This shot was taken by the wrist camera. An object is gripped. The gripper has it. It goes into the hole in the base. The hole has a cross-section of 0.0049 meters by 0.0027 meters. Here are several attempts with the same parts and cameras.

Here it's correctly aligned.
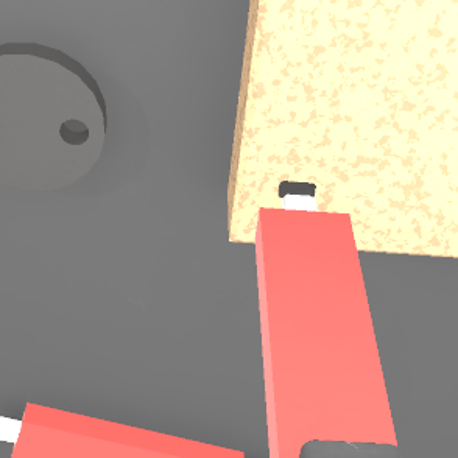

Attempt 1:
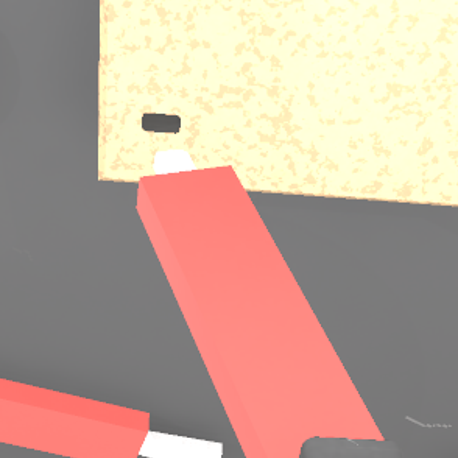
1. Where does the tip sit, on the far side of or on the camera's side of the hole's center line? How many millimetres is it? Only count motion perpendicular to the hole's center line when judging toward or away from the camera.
0 mm
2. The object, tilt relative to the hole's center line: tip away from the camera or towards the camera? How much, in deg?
towards, 8 degrees
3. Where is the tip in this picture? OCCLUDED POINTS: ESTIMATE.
[168, 155]
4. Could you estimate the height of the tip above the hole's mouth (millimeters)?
8 mm

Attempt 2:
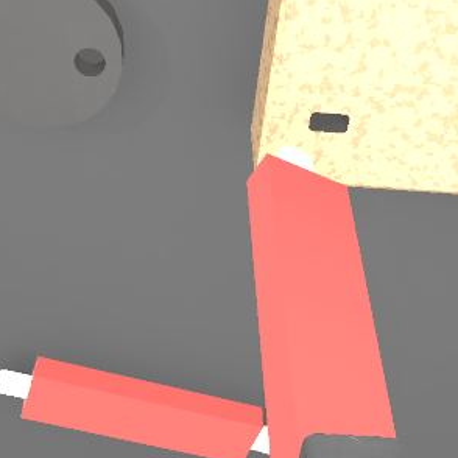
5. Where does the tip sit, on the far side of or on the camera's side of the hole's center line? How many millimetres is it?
far side, 2 mm
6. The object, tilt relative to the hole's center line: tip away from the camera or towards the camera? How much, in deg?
towards, 6 degrees
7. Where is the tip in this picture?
[292, 153]
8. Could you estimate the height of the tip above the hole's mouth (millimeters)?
2 mm
